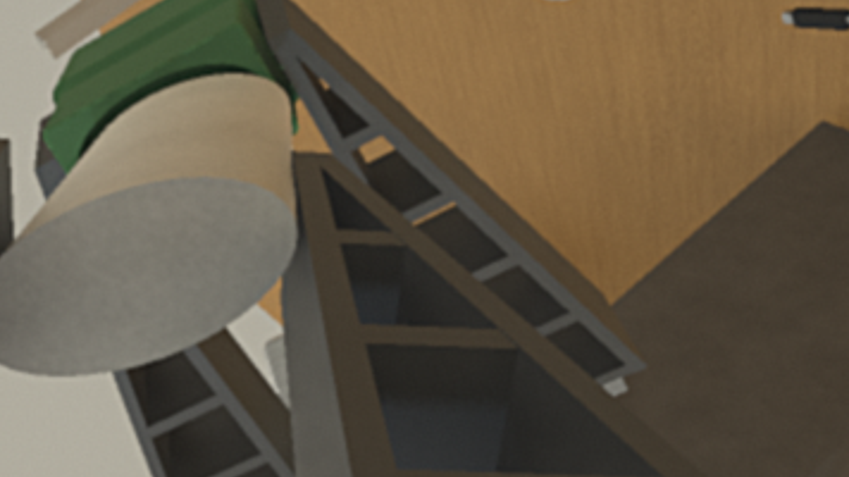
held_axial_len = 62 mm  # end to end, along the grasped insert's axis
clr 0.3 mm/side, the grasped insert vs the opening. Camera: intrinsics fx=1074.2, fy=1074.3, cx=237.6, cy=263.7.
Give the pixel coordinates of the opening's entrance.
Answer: x=170, y=132

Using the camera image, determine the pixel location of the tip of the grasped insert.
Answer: x=188, y=139

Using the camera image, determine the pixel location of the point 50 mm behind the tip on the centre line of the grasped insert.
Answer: x=146, y=239

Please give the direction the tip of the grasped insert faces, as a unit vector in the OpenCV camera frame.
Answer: [0.04, -0.31, 0.95]

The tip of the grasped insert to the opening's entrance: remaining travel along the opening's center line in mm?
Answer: 6.7 mm

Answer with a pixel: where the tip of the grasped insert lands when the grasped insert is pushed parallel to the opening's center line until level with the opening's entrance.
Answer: x=189, y=123

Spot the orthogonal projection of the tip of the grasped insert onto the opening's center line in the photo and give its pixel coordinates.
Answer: x=167, y=148

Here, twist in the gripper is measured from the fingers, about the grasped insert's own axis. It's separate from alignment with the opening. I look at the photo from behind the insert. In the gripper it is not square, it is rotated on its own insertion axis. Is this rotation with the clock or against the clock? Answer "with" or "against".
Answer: against

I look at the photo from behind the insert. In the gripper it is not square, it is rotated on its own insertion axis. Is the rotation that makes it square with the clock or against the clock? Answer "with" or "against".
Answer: with

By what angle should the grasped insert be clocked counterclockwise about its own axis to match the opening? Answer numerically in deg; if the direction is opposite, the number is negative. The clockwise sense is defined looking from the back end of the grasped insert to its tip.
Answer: 7

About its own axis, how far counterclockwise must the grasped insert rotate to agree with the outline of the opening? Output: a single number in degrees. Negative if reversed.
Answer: 7

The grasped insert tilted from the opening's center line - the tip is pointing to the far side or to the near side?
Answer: far side

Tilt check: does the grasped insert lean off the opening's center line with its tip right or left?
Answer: right

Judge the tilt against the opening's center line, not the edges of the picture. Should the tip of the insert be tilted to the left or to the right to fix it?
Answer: The tip should be tilted to the left.

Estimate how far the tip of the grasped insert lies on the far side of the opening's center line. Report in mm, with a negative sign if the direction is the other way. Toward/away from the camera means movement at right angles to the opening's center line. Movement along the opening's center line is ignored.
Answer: -1.8

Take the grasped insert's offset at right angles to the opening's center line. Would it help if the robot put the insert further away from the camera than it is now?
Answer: Yes
